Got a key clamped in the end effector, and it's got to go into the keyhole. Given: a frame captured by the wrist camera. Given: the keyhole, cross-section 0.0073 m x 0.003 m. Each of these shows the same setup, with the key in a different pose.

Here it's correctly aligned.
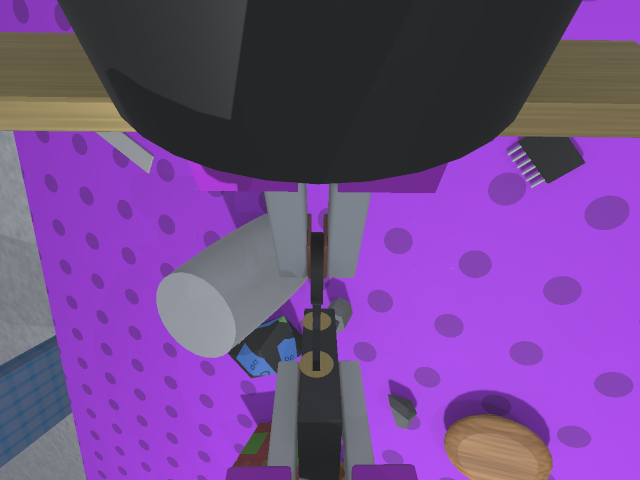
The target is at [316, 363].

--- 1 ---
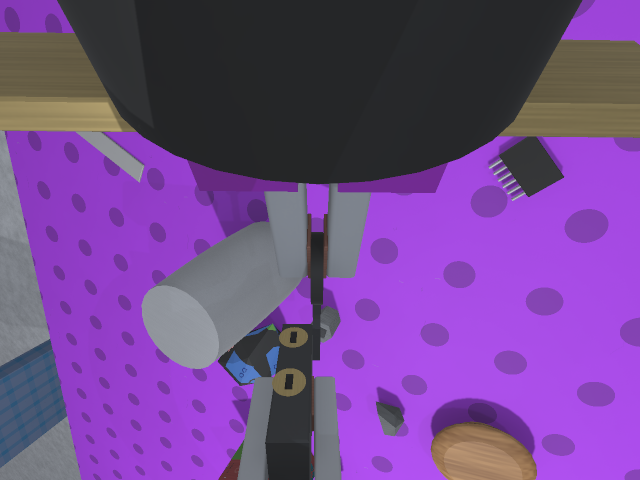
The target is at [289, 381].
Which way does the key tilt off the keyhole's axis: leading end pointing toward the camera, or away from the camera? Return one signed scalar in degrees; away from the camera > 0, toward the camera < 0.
0.0
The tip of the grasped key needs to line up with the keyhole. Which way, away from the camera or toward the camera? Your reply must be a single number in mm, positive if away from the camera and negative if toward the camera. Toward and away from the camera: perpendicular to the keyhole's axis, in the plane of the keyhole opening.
-0.6
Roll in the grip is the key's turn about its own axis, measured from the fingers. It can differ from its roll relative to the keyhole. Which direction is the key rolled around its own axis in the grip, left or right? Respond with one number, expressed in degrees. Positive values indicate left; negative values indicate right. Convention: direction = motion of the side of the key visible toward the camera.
0.0
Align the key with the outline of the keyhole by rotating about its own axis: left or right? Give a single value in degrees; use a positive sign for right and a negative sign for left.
0.0
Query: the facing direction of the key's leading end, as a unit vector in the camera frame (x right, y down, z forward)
[-0.01, 0.90, 0.44]

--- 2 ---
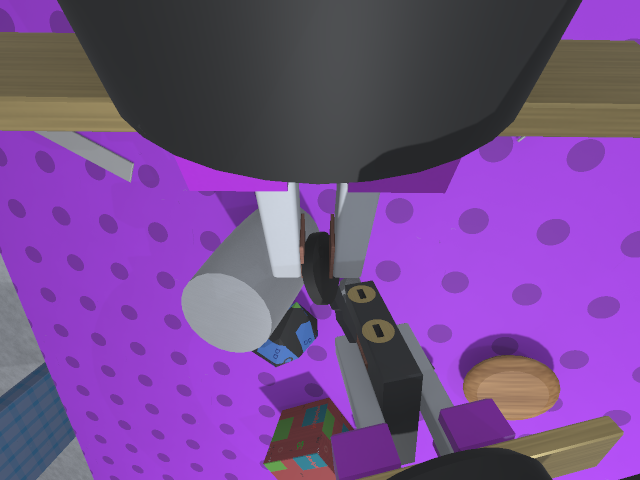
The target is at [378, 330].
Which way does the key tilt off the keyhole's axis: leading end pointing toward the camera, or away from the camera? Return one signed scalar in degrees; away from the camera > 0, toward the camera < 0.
8.4
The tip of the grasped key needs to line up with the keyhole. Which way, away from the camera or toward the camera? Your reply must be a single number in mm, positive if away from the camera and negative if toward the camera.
6.1
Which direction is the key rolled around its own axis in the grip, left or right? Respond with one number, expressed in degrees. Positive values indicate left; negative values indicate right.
14.2
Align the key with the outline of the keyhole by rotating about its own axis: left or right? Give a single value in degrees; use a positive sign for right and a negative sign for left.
24.9
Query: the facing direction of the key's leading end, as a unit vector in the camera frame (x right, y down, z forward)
[0.31, 0.77, 0.56]

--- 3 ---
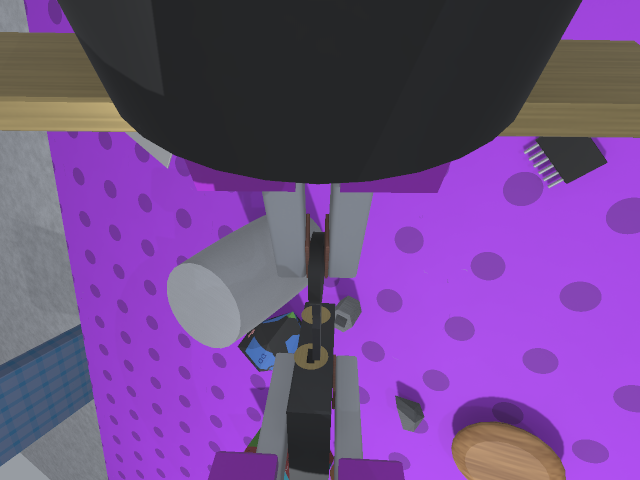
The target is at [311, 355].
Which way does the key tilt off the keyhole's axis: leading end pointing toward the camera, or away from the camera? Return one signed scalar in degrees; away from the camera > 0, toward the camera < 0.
0.0
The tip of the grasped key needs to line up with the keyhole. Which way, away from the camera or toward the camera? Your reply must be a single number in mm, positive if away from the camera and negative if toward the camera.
1.5
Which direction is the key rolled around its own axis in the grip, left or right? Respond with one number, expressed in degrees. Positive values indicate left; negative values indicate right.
4.6
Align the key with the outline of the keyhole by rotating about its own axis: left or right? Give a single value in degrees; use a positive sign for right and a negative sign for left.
0.7
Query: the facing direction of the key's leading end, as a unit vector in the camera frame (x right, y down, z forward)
[-0.01, 0.90, 0.44]

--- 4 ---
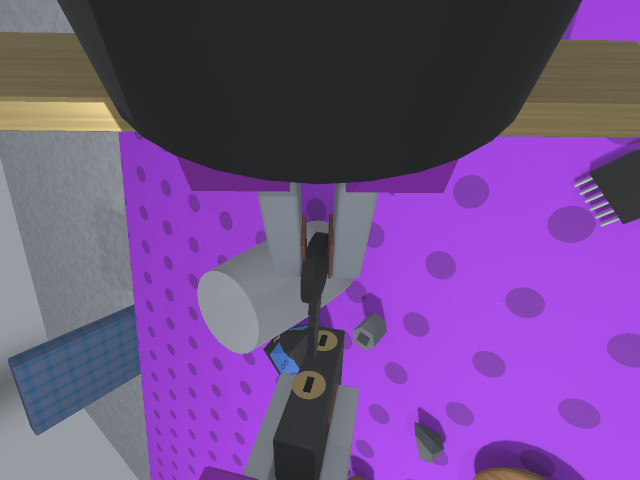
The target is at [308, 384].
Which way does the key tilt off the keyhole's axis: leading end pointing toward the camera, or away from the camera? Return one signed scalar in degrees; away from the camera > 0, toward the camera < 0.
0.6
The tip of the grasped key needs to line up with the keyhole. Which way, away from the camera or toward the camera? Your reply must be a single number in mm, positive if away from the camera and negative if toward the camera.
-2.5
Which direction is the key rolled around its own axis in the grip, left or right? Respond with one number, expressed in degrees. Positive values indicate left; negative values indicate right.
15.7
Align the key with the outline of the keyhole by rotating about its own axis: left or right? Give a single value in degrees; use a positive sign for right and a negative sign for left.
2.0
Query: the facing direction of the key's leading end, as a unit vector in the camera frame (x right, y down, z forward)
[-0.06, 0.89, 0.45]

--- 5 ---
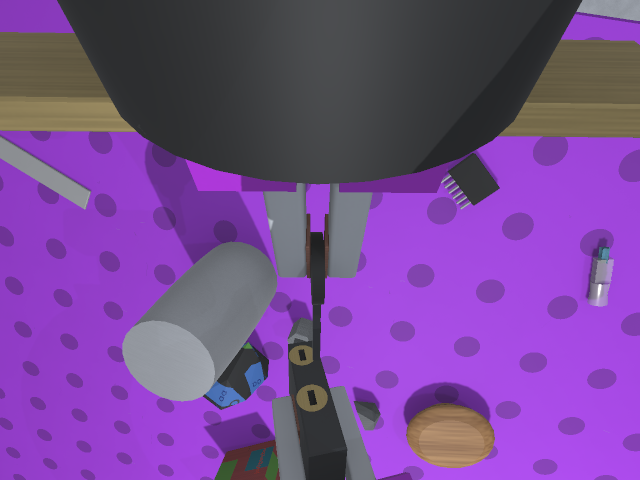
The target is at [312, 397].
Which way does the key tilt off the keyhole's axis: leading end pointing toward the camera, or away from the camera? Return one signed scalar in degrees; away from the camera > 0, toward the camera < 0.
0.8
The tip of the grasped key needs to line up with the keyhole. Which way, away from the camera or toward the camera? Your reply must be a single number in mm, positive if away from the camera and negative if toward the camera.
3.9
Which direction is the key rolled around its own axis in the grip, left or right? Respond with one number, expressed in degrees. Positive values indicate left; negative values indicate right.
-2.9
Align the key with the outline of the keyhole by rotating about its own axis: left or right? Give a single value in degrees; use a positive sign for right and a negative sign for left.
9.3
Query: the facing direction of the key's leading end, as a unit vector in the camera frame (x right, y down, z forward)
[-0.01, 0.90, 0.44]
